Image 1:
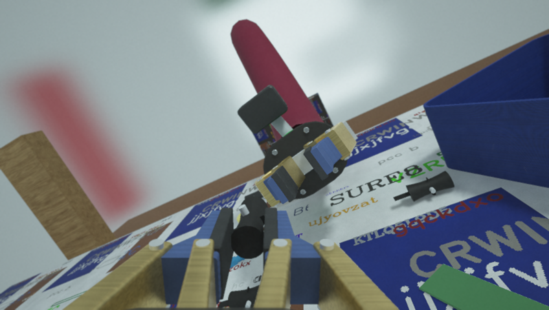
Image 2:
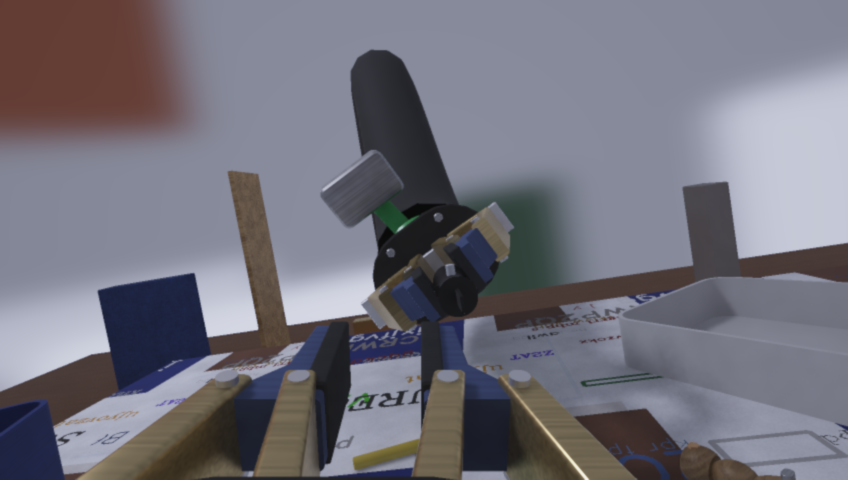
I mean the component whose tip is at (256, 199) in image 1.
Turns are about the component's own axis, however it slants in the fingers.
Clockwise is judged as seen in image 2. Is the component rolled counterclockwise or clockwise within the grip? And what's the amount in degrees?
Clockwise, 27°

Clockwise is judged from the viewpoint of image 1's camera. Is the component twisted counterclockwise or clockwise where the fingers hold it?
Counterclockwise
